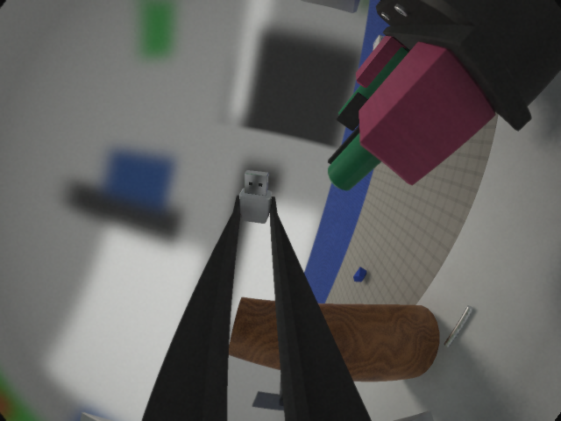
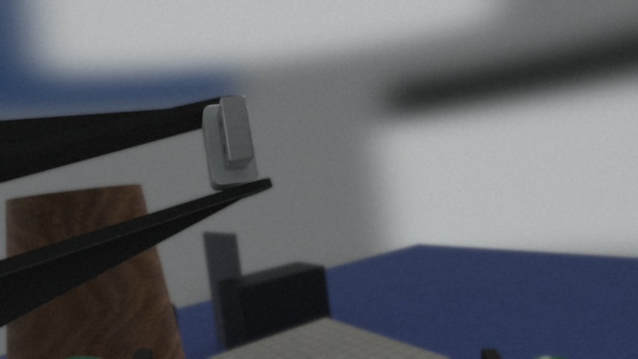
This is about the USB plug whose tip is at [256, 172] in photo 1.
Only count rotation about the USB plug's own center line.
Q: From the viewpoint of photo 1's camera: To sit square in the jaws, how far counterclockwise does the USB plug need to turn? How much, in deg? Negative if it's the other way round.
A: 10.0
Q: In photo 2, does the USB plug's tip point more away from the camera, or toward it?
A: toward
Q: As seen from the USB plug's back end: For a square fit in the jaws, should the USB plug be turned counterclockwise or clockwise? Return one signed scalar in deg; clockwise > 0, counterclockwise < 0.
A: 10.0
